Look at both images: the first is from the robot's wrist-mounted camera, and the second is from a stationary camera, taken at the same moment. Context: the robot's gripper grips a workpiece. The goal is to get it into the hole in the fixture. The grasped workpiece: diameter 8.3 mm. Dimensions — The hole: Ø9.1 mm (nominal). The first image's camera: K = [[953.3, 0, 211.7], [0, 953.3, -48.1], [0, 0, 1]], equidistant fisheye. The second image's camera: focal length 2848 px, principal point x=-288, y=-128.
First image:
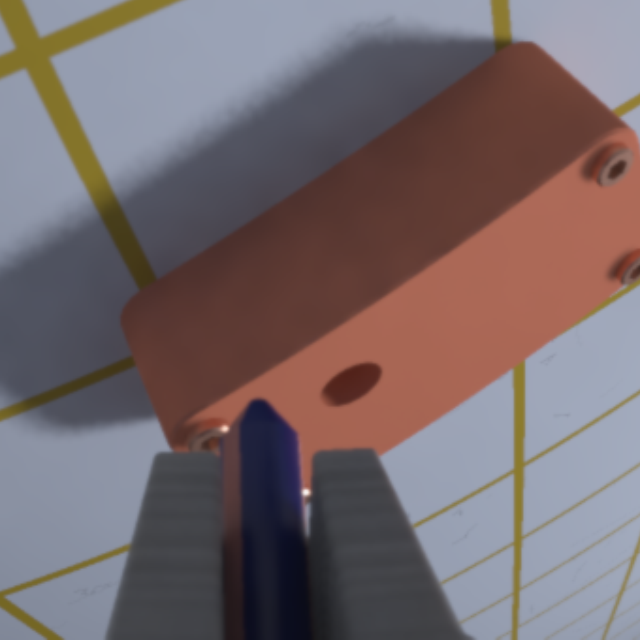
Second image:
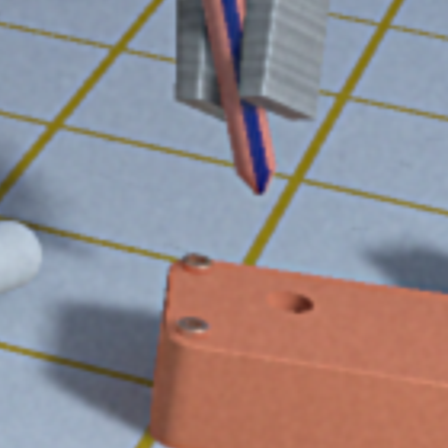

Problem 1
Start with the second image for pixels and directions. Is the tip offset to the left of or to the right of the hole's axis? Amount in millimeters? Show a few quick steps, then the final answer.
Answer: Tip at x=260, y=193, hole at x=290, y=302
Gap along the axis ≈ 10.6 mm
Pushed straight in, it lands at x=253, y=241
Its miss has a component of 45.3 px to the left
Scale that way ≈ 5.18 px/mm
Offset = 45.3 / 5.18 = 8.7 mm
So: Left, 8.7 mm
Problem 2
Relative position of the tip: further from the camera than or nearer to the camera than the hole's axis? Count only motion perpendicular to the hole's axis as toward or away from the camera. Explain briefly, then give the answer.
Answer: The second image: tip at x=260, y=193, hole at x=290, y=302
The first image: tip at x=258, y=403, hole at x=351, y=385
Let g be the gap along the axis, d the offset away from the second image's camera, and s the offset to the right in the second image
s ≈ -8.7 mm
In the second image it looks 20.3 mm out along the axis: 0.91 g + 0.42 d = 20.3
In the first image it looks -3.1 mm out along the axis: 0.87 g - 0.49 d - 0.01 s = -3.1
Solving: g = 10.6 mm, d = 25.3 mm
So: Further
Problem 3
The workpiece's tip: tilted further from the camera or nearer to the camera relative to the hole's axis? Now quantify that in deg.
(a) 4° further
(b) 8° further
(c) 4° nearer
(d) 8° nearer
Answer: d
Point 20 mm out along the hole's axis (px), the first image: x=421, y=501
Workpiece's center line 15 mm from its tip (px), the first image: x=263, y=526
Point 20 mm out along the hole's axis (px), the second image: x=304, y=207
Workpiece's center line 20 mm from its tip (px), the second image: x=242, y=97
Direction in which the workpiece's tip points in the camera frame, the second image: [0.20, 0.97, 0.10]
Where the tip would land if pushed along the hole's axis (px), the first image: x=223, y=333
